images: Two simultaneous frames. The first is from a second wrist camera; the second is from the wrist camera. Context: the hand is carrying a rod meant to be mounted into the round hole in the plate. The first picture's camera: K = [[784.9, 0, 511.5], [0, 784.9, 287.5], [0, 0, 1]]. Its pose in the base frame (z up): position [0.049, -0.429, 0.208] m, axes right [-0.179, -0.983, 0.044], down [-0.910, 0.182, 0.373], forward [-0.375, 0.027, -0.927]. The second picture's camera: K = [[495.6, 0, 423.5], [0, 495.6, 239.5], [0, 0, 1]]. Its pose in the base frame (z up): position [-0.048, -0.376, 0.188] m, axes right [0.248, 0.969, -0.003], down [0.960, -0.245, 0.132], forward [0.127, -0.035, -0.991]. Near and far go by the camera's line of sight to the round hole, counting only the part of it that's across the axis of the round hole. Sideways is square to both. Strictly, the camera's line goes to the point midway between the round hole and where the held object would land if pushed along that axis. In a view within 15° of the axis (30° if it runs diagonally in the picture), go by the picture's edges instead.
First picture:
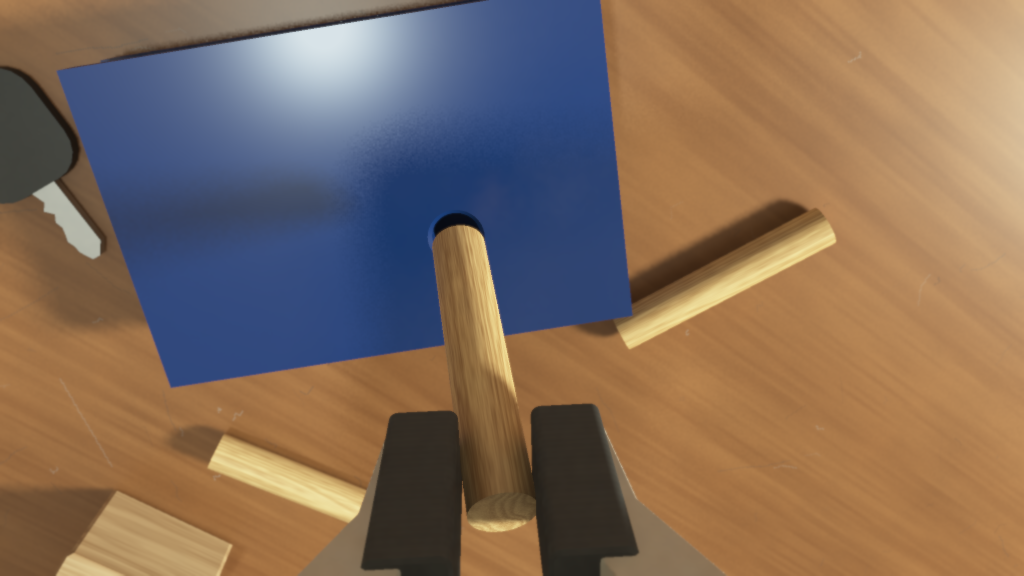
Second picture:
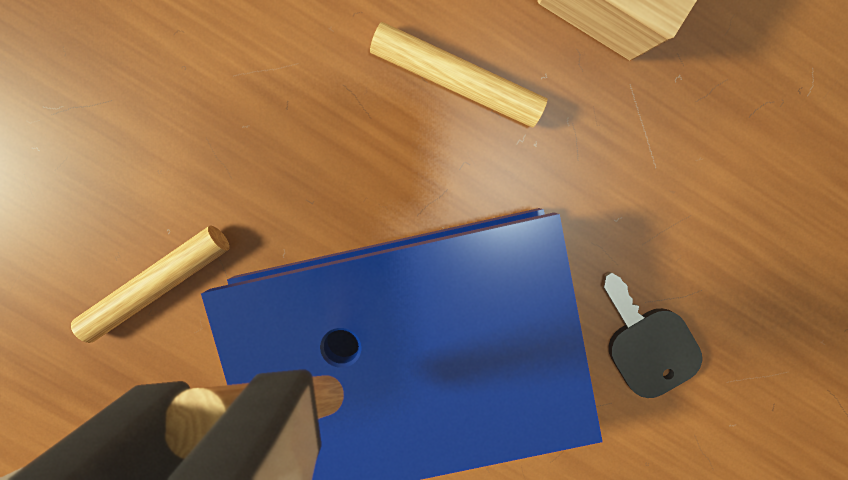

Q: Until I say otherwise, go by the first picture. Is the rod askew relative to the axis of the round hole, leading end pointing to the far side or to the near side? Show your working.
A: If it were straight, the rod would be seen about 19° from end-on
It's seen about 41° from end-on
Its rear end leans 41 - 19 = 22° to the far side, so its leading end points to the near side
So: Near side
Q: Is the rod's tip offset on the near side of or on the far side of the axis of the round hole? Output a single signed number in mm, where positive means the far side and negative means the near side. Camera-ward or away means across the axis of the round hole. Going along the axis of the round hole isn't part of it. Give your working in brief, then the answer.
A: The first picture: leading end at (458, 246), round hole at (456, 237)
The second picture: leading end at (325, 395), round hole at (340, 347)
Let g be the gap along the axis, d the offset away from the first picture's camera, and s the offset to the right in the first picture
s ≈ 0.6 mm
In the first picture it looks 1.6 mm out along the axis: 0.31 g + 0.95 d = 1.6
In the second picture it looks 12.6 mm out along the axis: 0.37 g - 0.84 d + 0.39 s = 12.6
Solving: g = 21.4 mm, d = -5.3 mm
So: -5.3
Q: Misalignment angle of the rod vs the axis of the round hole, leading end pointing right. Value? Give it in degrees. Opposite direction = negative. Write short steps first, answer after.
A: Leading end at (458, 246)
50 mm back along its center line: (494, 463)
If it were straight, that would be at (451, 366)
The difference has a component of 51.9 px right
At about 7.08 px/mm, that's 51.9 / 7.08 = 7.3 mm
Its rear end leans asin(7.3 / 50) = 8° that way, so its leading end points left
So: -8
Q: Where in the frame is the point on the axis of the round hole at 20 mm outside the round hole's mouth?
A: (454, 269)
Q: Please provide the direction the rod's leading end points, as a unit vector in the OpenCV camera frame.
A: [-0.16, -0.68, 0.72]
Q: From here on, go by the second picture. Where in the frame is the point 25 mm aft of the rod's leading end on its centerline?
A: (286, 403)
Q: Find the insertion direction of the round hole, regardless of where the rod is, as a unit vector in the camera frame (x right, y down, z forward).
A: [0.00, -0.13, 0.99]
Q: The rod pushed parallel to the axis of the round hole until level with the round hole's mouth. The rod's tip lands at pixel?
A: (338, 364)
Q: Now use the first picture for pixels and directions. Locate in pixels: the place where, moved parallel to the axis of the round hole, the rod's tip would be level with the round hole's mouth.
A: (460, 214)
